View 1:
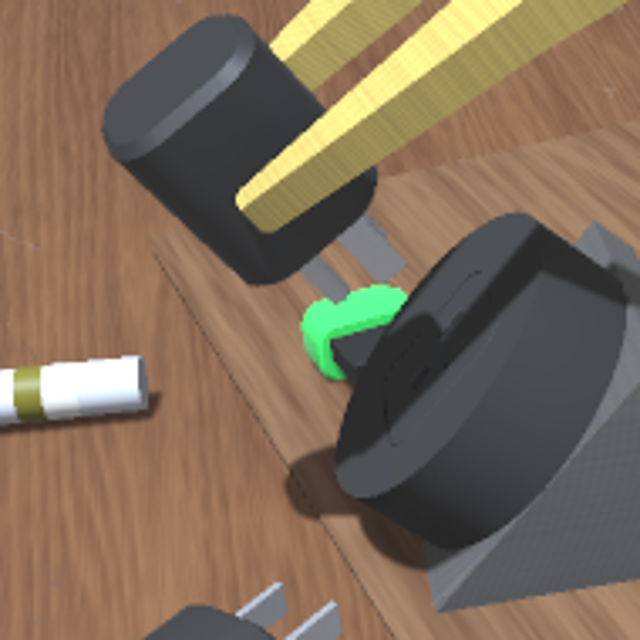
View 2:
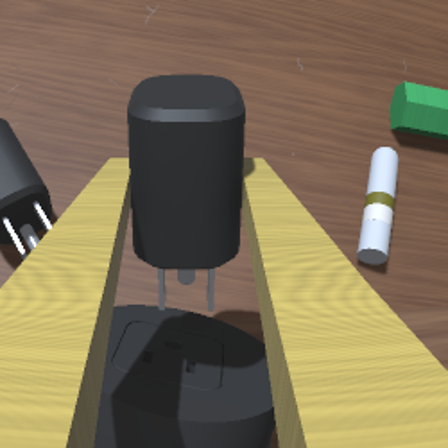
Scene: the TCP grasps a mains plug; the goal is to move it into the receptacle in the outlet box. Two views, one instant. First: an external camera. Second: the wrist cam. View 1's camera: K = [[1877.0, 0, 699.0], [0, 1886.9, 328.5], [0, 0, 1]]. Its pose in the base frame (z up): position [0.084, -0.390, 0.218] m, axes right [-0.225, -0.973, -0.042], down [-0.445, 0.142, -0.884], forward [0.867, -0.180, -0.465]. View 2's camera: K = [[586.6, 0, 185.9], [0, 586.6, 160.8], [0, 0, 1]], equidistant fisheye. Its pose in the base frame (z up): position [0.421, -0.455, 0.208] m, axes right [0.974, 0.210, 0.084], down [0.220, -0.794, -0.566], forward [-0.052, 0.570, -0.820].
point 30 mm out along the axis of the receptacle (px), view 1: (315, 277)
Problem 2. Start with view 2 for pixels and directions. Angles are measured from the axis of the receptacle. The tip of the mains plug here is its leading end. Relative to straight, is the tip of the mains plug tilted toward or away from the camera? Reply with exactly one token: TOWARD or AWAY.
AWAY
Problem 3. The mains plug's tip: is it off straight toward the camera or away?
Away, by 14°.
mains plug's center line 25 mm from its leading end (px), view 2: (186, 212)
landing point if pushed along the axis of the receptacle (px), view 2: (170, 362)
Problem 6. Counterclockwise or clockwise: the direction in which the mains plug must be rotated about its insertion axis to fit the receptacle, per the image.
clockwise
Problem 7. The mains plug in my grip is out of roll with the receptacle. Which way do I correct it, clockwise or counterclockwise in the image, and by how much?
Clockwise, by 7°.
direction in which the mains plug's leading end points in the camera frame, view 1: [0.49, 0.59, 0.64]
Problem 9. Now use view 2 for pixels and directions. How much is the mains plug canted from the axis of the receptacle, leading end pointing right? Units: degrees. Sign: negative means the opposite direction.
+11
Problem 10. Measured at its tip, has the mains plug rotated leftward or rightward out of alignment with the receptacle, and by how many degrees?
Rightward, 11°
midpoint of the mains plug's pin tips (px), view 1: (365, 276)
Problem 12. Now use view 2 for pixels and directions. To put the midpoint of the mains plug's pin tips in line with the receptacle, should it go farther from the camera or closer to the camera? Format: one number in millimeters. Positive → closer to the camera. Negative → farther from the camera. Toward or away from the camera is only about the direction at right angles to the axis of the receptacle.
-5.7
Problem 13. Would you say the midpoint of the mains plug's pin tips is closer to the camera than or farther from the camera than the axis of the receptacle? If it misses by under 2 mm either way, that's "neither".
closer
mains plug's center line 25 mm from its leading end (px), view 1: (284, 194)
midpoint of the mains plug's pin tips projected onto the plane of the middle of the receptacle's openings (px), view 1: (454, 335)
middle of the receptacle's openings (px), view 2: (171, 353)
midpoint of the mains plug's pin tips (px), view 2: (186, 293)
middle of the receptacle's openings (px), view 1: (437, 356)
